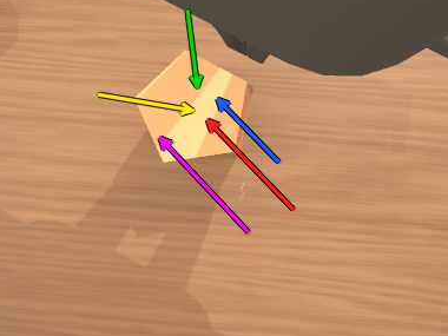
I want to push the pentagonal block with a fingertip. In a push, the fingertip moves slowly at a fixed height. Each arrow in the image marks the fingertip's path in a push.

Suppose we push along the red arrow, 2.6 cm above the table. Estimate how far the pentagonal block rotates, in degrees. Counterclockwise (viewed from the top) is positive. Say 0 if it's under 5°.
0
